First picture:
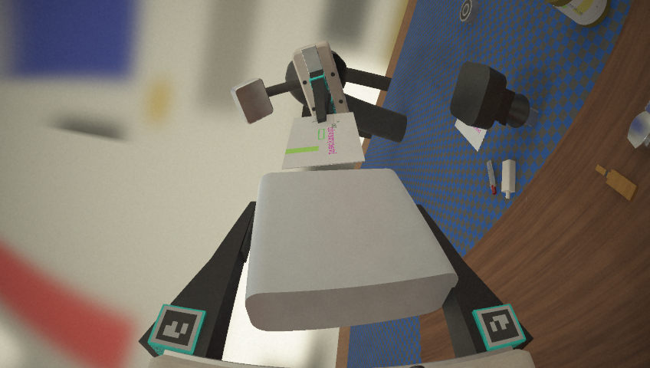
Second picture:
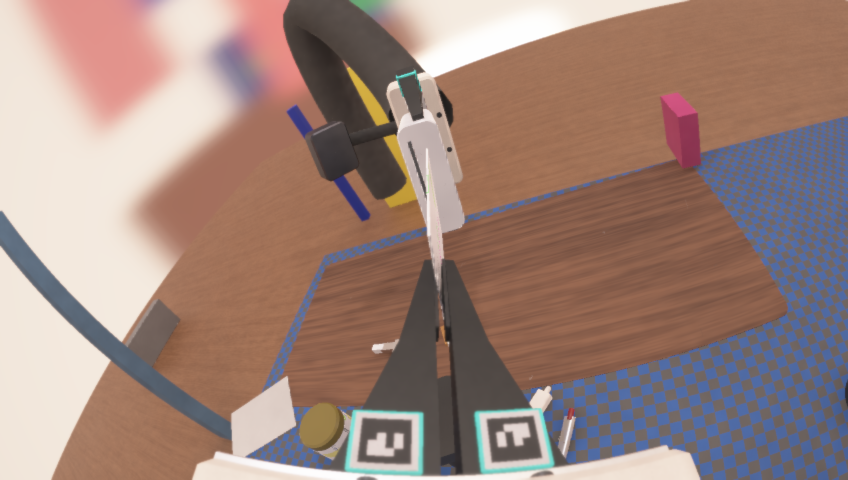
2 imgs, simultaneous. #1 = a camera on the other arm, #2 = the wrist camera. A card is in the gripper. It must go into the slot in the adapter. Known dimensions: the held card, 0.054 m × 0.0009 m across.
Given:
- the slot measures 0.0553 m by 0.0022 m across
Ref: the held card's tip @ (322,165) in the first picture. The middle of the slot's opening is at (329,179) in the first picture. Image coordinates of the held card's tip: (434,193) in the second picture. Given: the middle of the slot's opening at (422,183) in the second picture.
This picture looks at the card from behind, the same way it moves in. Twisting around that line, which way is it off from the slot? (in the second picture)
Clockwise.
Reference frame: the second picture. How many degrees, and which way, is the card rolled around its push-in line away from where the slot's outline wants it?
8° clockwise.
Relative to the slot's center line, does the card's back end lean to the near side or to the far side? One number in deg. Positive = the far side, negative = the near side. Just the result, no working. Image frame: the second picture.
7
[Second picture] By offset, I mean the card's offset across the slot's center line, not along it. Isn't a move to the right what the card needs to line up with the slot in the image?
No
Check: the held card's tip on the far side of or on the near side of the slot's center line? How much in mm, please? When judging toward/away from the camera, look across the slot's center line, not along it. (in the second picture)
Near side, 2 mm
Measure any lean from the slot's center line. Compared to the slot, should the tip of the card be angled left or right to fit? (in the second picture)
Left.
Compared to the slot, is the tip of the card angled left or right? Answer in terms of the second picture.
Right.
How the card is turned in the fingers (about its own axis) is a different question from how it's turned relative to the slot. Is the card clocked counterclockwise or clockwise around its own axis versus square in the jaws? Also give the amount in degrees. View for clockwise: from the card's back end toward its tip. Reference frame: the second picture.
Counterclockwise, 11°
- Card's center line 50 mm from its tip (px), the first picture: (323,131)
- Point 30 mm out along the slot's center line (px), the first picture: (323,155)
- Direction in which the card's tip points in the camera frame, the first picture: [0.00, 0.58, -0.81]
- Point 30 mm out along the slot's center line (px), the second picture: (423,198)
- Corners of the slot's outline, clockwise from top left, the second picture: (407,143), (410,141), (436,220), (433,221)
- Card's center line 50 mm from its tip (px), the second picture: (437,243)
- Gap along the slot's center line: 29 mm
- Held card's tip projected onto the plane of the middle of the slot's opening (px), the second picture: (431,179)
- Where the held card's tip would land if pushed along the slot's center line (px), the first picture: (328,189)
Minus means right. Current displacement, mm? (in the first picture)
2 mm
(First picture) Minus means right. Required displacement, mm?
-2 mm
